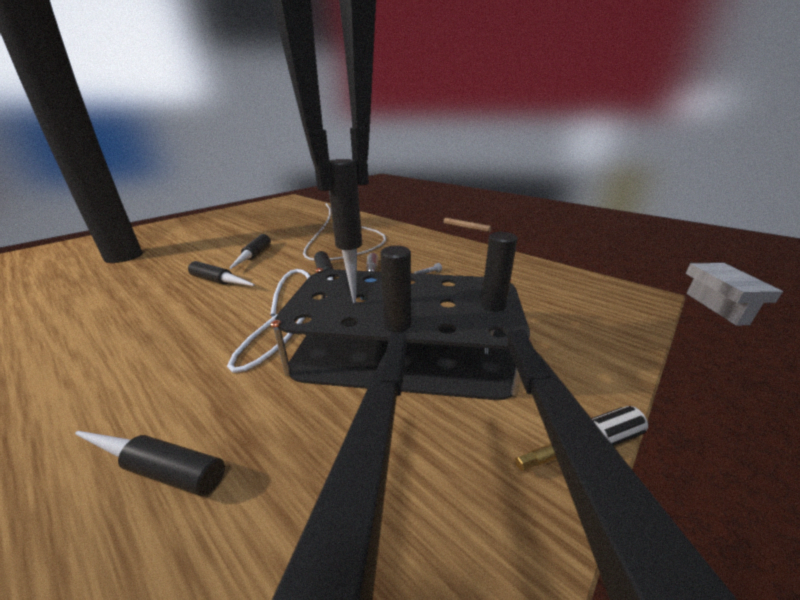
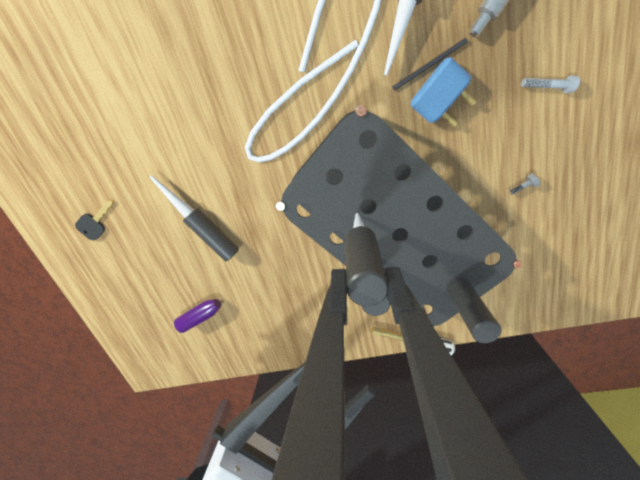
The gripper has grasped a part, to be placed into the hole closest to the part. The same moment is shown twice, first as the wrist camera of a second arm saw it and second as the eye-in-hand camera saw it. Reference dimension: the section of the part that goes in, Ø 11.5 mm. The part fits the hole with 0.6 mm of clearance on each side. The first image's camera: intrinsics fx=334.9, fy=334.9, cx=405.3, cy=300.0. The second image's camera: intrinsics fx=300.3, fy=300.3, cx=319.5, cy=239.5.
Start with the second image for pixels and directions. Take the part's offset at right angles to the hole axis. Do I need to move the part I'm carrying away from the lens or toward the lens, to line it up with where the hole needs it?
I need to move it toward the lens.

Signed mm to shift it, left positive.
-9.5 mm

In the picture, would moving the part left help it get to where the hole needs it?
No

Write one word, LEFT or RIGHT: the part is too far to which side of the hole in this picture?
LEFT
